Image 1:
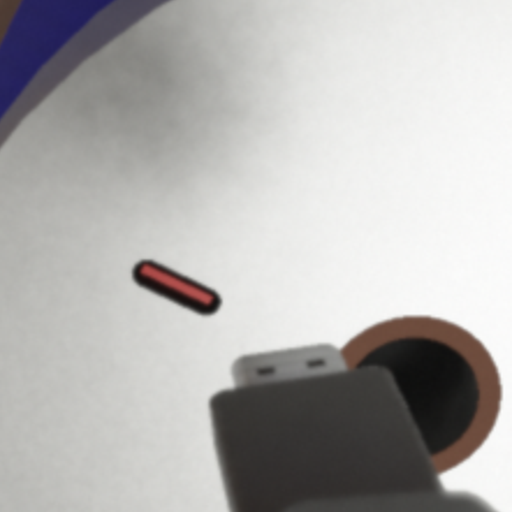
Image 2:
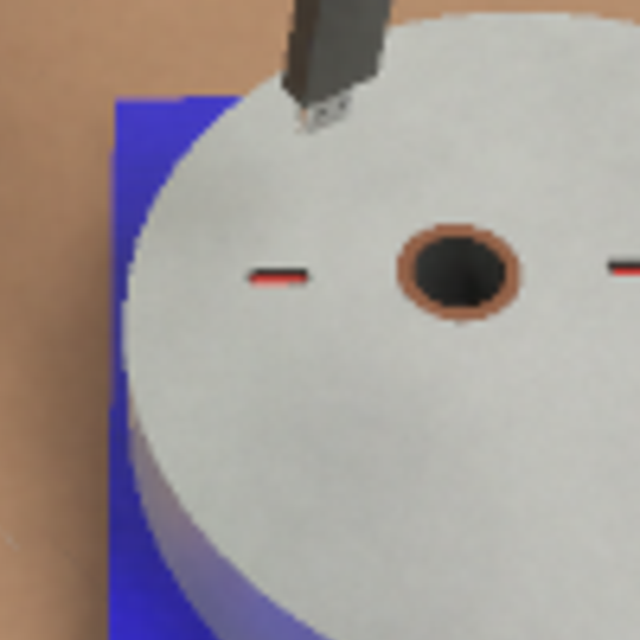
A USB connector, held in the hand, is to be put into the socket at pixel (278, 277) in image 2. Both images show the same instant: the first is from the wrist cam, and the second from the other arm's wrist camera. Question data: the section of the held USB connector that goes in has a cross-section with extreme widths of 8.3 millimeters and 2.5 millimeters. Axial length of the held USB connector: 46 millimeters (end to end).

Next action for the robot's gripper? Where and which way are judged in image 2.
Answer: Swing the USB connector's tail end 6 deg left, pivoting on its tip. Turn it 34 deg clockwise, as seen from its tail end. Move the USB connector 5 mm left and 7 mm closer to the camera. Then push it straight in.
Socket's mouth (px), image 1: (176, 287)
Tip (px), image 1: (285, 362)
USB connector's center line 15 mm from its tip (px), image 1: (321, 464)
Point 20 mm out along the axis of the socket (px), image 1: (175, 386)
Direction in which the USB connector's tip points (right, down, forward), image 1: [-0.15, -0.40, 0.90]
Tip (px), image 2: (322, 121)
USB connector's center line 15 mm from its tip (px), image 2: (337, 35)
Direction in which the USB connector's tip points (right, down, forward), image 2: [-0.11, 0.79, 0.60]
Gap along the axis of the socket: 22 mm
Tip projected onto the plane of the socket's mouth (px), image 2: (319, 238)
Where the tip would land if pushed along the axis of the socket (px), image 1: (270, 254)
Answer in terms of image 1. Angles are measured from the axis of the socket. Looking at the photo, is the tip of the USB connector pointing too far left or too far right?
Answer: It's pointing too far left.
